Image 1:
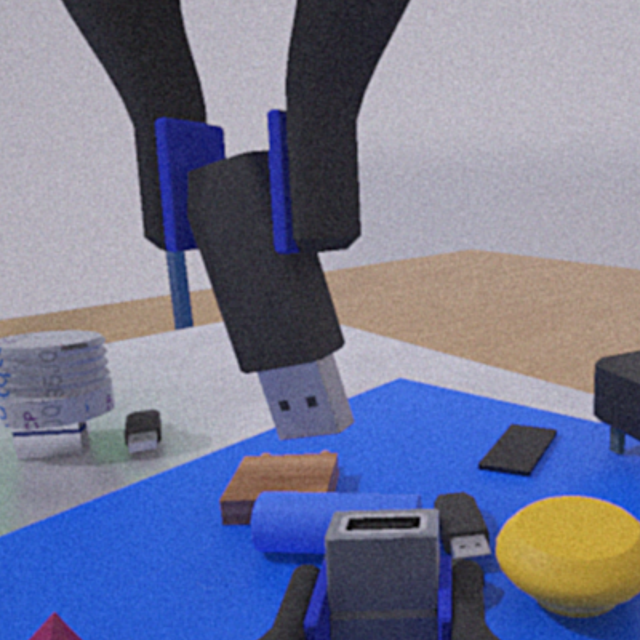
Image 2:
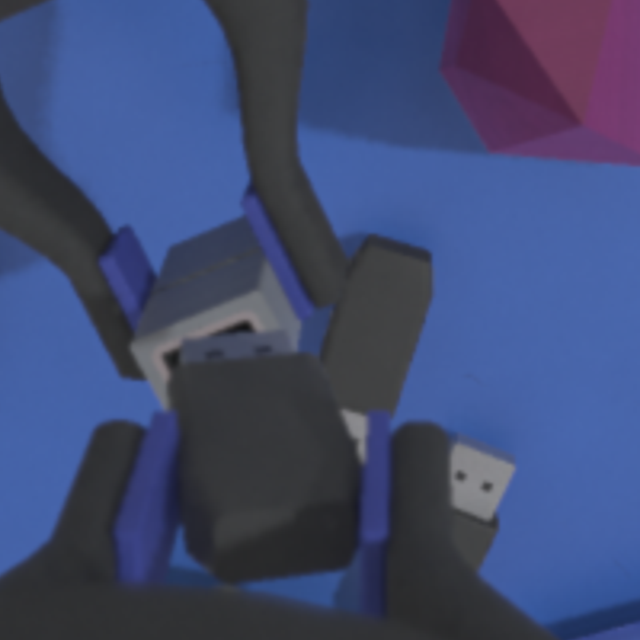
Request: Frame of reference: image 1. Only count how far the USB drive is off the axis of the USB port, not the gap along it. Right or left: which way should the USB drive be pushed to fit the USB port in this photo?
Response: It should be pushed to the right.
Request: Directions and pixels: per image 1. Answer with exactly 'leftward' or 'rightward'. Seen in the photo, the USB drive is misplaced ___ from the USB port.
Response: leftward
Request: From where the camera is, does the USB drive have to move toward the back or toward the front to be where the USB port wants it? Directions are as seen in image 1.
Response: back
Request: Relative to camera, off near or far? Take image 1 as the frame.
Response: Near
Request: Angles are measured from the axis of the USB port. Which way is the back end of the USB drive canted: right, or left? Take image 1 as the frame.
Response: It's canted left.
